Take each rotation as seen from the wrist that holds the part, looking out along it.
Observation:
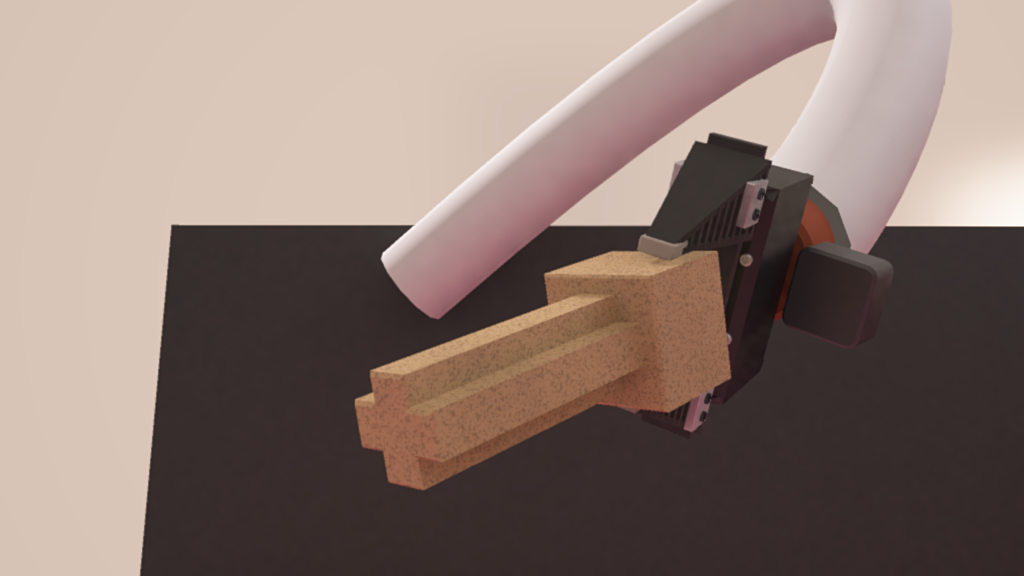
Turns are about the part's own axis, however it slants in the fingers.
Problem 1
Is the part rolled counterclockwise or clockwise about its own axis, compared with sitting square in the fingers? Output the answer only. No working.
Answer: clockwise
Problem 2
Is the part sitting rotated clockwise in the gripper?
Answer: yes
